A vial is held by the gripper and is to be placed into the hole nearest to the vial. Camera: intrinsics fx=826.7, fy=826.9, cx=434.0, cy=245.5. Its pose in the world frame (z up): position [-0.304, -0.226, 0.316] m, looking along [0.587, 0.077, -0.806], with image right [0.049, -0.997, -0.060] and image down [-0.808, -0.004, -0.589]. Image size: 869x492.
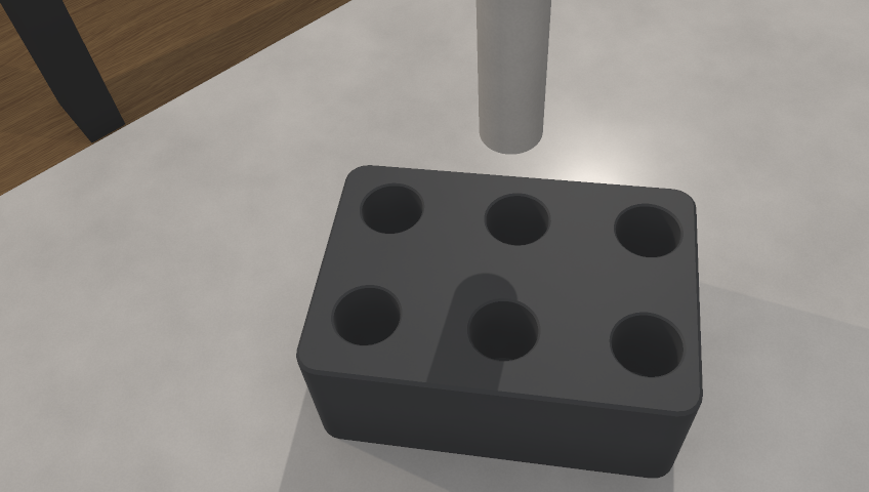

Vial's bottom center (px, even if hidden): x=510, y=132
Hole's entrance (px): x=517, y=218
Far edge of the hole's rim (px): x=518, y=194
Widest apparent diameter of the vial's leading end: 57 px
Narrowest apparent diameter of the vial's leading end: 41 px
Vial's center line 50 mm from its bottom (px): x=513, y=18
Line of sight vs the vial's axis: 44°
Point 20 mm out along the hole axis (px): x=518, y=186
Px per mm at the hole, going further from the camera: 2.0
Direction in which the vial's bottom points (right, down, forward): [0.06, 0.59, 0.81]
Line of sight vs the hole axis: 38°
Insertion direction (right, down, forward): [0.06, 0.59, 0.81]
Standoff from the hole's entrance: 44.0 mm
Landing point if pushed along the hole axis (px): x=509, y=210
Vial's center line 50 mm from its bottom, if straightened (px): x=513, y=18
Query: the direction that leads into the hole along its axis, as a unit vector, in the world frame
[0.00, 0.00, -1.00]
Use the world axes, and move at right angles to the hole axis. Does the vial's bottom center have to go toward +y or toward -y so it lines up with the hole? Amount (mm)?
-y, 3.2 mm
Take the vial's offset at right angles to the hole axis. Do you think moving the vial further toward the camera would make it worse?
No
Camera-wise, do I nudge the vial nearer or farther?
nearer
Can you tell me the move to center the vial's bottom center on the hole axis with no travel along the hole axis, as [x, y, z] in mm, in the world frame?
[-4.3, -3.2, 0.0]
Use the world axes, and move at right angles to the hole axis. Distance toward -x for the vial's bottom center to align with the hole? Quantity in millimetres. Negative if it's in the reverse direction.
4.3
